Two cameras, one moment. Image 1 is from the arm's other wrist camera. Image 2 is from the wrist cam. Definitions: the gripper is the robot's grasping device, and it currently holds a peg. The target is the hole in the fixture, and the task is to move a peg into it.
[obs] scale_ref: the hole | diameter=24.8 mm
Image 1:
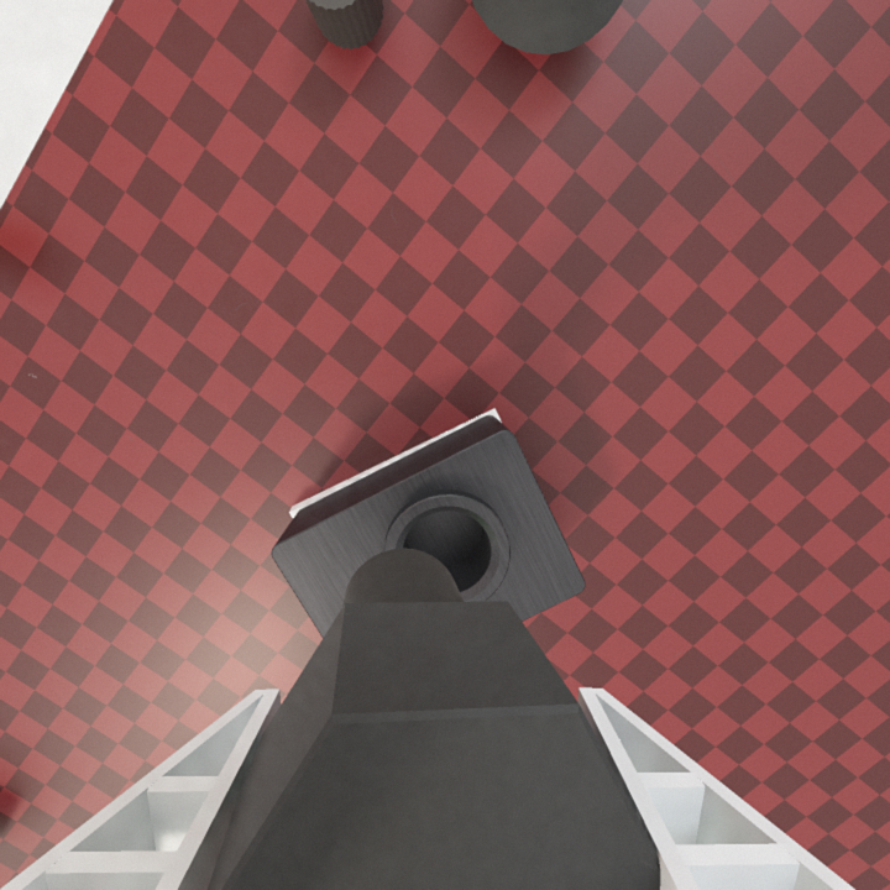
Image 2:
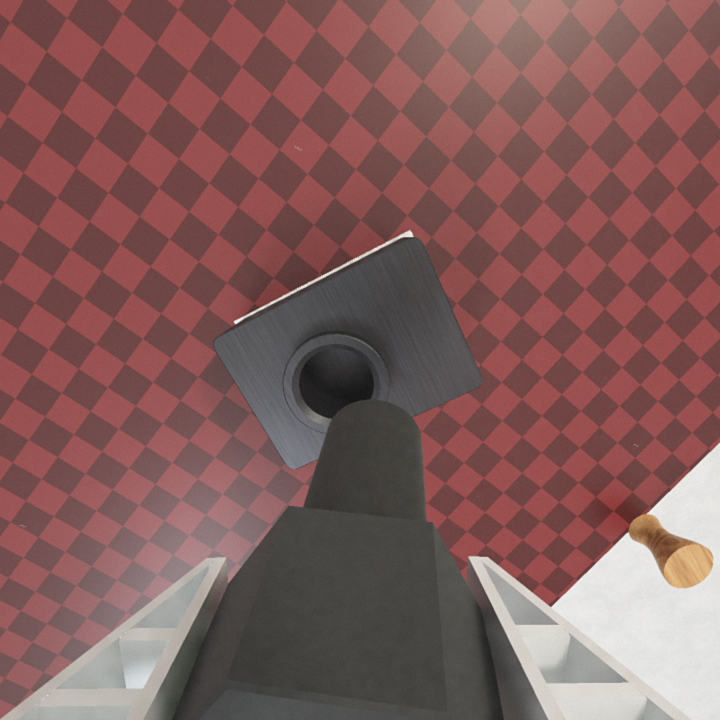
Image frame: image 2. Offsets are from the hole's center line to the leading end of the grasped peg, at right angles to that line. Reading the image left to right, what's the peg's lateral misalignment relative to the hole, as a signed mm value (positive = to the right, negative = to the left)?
+11.8 mm

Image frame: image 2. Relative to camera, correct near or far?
Near

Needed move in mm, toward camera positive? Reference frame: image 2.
2.2 mm

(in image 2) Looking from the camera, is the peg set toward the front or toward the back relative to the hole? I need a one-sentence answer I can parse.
It is set toward the back.

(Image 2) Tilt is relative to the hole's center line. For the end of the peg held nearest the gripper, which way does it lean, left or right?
left

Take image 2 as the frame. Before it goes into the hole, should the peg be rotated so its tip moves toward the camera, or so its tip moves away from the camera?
It should be rotated so its tip moves away from the camera.

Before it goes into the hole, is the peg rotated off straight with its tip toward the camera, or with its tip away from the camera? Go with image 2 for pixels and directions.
It's rotated with its tip toward the camera.

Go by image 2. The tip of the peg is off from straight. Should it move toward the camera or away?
away
